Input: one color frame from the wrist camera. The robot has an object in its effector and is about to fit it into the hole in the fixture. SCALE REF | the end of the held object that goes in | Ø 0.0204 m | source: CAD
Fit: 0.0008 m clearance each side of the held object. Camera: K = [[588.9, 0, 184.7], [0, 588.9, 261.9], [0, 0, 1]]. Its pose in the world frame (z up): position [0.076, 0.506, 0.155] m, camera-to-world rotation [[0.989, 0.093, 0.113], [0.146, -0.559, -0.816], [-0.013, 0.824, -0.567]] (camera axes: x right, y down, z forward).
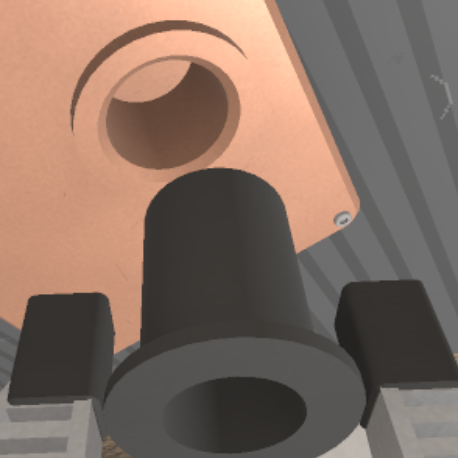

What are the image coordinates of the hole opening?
[170, 124]

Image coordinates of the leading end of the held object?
[215, 226]

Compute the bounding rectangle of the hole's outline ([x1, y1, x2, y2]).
[107, 65, 231, 175]

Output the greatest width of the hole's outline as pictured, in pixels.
127

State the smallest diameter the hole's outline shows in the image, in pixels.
105

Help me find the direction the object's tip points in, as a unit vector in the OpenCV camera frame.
[-0.03, -0.70, 0.71]

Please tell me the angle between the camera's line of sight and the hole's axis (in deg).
36

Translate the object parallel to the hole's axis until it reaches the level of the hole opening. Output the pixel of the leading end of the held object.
[171, 122]

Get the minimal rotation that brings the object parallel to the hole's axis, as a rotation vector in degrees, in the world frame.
[1, 13, -3]

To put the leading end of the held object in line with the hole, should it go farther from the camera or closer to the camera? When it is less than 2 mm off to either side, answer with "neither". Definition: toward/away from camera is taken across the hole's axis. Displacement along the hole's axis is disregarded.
neither

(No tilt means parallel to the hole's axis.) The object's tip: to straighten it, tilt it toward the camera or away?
Toward, by 7°.

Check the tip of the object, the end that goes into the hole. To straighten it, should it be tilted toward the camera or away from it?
Toward the camera

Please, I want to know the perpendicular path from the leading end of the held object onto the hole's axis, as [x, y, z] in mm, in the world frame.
[0.0, -0.4, 0.1]
